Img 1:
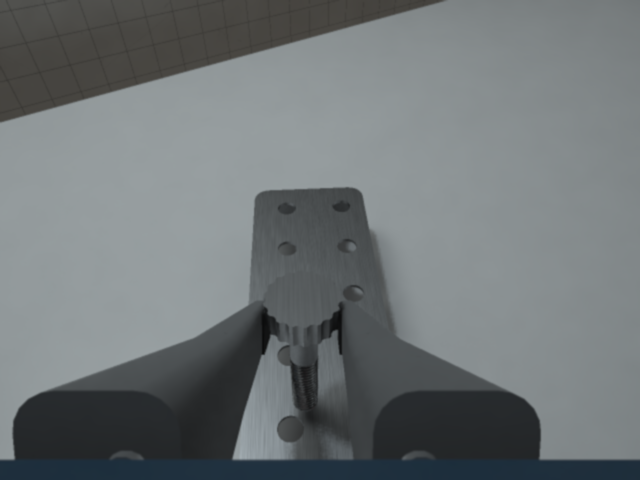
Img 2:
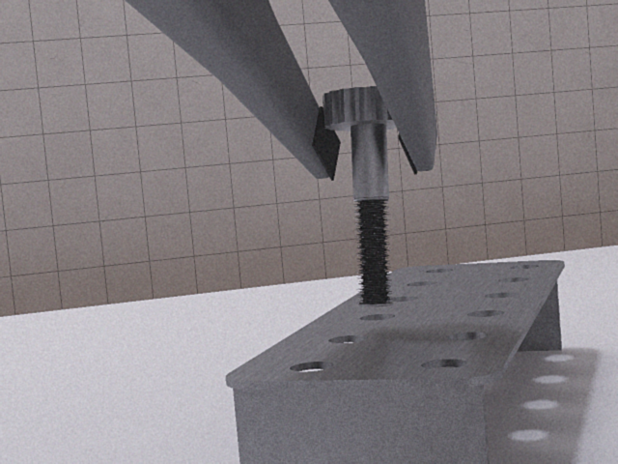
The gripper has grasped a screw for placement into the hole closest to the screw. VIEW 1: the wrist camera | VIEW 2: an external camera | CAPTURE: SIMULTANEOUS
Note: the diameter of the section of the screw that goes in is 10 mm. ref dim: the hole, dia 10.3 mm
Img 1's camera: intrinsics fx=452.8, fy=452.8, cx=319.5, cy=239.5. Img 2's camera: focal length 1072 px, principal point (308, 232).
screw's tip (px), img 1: (305, 400)
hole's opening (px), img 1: (290, 428)
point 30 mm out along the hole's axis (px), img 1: (286, 393)
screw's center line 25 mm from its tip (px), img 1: (304, 360)
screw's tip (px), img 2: (375, 306)
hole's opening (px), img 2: (347, 339)
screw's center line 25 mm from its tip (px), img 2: (371, 212)
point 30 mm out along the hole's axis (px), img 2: (338, 225)
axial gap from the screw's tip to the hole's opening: 7 mm
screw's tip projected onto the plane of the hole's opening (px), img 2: (377, 332)
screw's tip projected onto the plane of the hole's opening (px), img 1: (305, 408)

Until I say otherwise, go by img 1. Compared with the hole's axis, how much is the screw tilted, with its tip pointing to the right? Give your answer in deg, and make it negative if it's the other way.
-1

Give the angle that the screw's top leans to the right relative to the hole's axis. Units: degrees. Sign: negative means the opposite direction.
1

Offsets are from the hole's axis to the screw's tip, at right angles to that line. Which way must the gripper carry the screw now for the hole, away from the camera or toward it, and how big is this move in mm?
Toward the camera, 7 mm.

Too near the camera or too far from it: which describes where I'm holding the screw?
Too far from it.

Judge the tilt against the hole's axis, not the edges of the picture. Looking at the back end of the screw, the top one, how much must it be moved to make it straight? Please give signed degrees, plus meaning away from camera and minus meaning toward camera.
-7°

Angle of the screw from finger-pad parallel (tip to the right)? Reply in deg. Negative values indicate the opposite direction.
0

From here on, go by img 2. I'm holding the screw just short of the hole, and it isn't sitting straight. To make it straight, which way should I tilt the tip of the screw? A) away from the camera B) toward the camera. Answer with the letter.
A

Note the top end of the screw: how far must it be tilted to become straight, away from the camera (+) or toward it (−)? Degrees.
-6°
